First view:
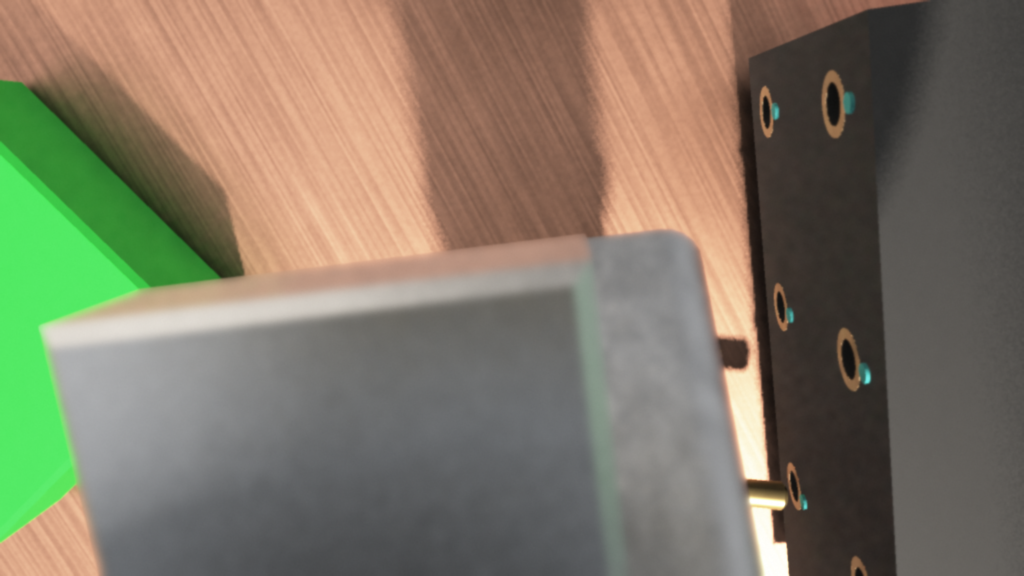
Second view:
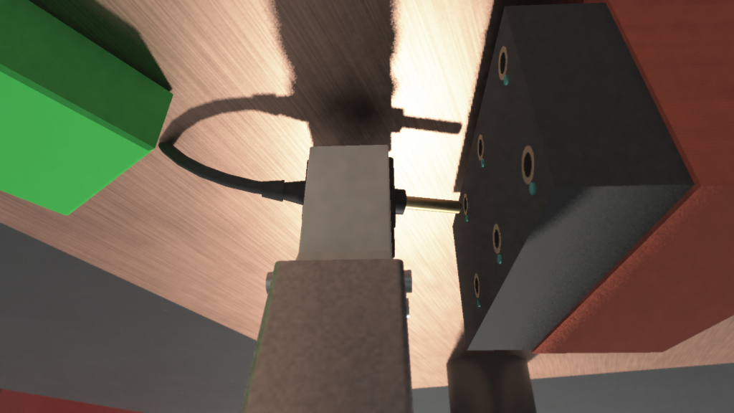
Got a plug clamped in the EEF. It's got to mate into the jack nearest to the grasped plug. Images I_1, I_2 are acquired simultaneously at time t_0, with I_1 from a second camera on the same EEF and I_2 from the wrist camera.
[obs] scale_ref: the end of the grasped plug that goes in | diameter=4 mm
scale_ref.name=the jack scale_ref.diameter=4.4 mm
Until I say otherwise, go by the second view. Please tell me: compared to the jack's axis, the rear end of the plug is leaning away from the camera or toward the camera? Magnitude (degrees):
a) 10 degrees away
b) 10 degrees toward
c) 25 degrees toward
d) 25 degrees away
b
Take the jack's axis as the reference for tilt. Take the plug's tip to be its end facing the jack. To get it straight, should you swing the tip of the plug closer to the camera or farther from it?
closer
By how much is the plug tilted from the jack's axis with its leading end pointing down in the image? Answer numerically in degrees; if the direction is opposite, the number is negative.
6
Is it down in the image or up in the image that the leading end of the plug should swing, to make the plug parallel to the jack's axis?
Up
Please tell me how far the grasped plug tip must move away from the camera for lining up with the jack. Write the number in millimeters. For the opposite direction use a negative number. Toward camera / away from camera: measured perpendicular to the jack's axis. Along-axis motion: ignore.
-0.9
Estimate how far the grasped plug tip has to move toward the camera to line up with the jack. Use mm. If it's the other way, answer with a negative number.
0.9
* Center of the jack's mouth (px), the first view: (794, 486)
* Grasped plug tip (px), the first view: (785, 496)
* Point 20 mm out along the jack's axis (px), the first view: (654, 499)
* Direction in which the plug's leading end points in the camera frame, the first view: [1.00, 0.09, -0.04]
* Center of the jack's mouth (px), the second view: (465, 204)
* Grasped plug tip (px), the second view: (460, 207)
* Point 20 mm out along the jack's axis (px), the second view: (399, 205)
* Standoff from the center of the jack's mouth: 1.5 mm
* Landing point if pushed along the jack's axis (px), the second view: (465, 207)
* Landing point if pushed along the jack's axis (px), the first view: (795, 495)
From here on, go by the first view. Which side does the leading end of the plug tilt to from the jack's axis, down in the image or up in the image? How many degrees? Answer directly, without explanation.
11 degrees down
